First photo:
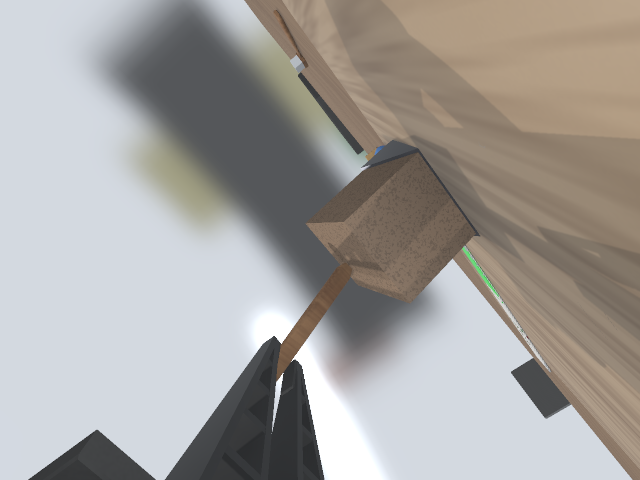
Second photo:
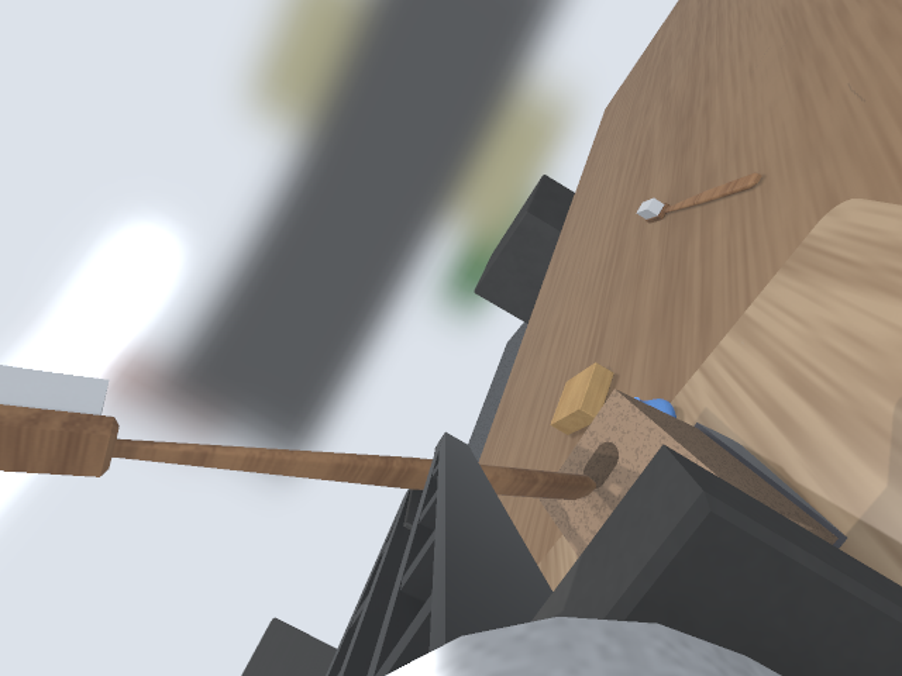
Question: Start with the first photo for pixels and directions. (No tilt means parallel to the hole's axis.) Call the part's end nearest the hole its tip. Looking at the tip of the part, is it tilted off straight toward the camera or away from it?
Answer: Away
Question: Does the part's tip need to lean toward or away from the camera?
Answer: It needs to lean toward the camera.
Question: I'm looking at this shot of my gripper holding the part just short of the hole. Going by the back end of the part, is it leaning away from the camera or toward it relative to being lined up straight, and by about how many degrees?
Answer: Toward the camera, 2°
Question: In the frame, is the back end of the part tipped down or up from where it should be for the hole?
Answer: down
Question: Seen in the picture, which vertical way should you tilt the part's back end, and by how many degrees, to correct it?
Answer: Up, 10°
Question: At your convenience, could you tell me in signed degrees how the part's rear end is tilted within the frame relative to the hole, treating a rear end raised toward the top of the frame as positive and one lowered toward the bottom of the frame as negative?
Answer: -10°
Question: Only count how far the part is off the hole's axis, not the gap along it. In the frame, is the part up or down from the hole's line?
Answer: It's down from the line in the frame.
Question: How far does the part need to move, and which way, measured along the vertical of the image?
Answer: 6.8 mm toward the top
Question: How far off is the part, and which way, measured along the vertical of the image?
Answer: 6.8 mm toward the bottom
